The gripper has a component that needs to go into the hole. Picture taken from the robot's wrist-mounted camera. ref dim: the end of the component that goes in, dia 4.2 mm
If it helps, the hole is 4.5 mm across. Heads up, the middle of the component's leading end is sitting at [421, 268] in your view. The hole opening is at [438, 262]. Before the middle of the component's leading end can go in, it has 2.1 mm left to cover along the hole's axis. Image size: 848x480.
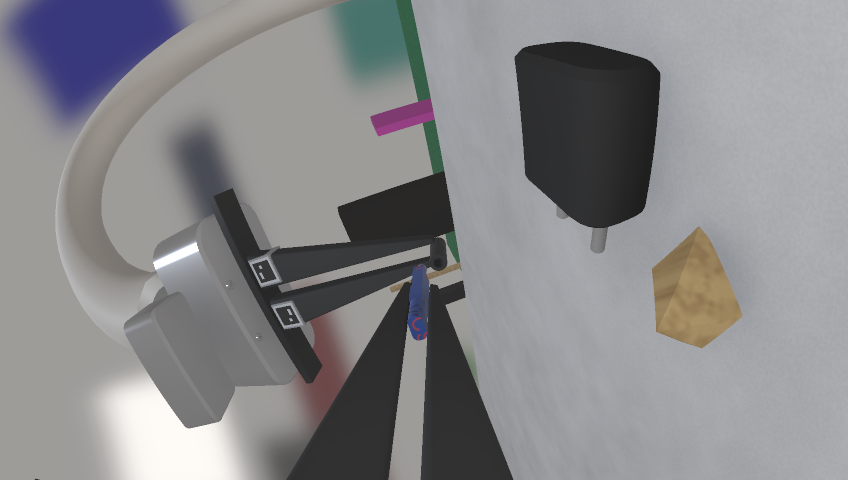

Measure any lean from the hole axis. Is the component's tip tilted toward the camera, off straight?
No.

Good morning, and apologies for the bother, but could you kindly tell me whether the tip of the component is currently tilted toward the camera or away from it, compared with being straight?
Away

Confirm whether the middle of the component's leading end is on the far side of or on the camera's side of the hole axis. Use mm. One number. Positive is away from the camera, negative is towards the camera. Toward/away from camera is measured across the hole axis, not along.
2.1

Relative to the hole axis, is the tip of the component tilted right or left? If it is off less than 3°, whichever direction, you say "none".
none

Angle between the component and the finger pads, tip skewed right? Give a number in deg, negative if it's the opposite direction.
0
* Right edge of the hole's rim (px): [443, 263]
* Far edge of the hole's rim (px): [438, 267]
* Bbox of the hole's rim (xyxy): [433, 258, 443, 267]
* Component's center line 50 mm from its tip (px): [418, 321]
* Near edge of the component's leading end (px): [421, 264]
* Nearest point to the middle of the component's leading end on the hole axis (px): [438, 264]
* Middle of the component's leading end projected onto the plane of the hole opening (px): [421, 267]
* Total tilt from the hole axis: 7°
